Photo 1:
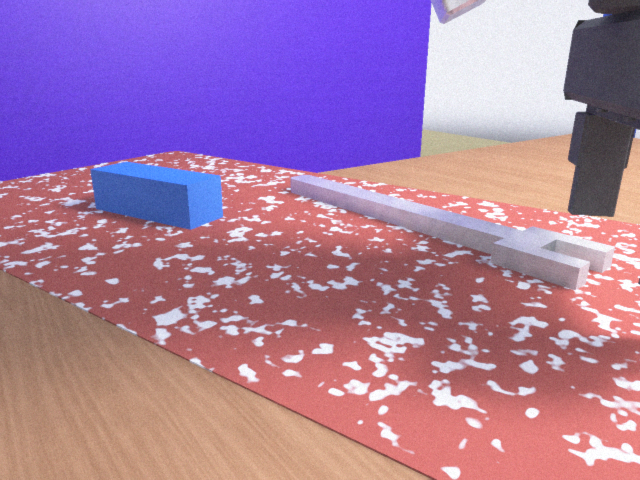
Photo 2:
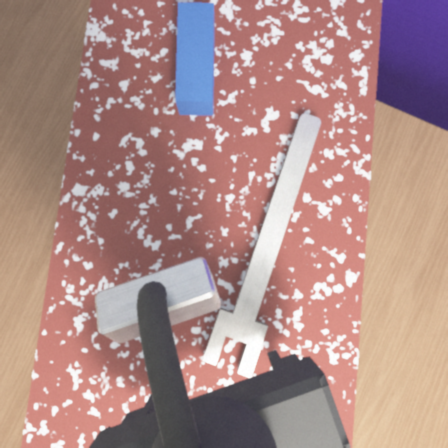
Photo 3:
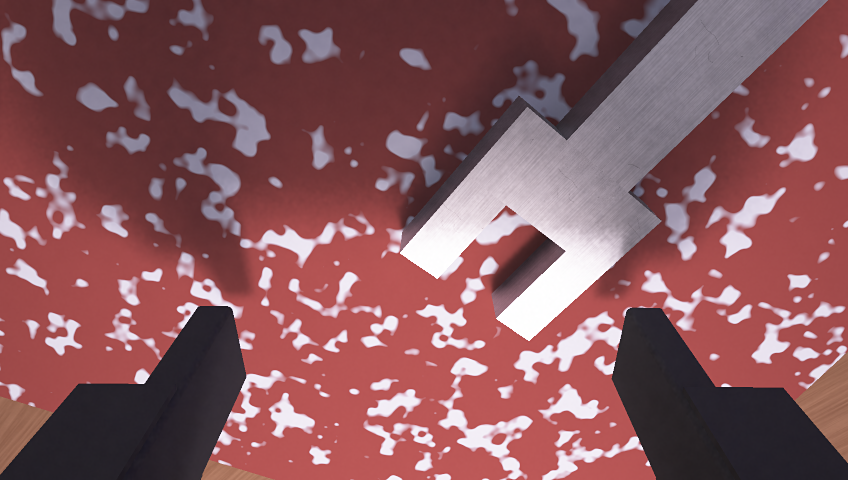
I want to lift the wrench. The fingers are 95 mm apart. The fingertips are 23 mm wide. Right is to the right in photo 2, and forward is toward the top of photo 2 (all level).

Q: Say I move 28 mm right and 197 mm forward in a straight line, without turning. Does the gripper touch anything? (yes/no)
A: no
